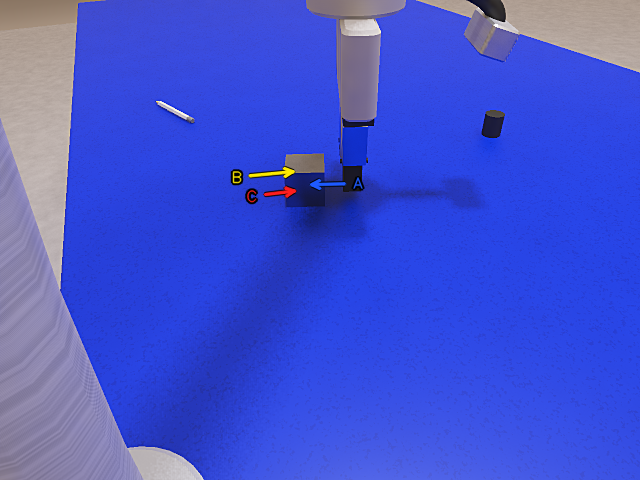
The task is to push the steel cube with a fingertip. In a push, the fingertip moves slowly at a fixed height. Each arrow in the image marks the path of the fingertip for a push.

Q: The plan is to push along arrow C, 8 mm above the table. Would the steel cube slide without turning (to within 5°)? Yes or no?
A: Yes
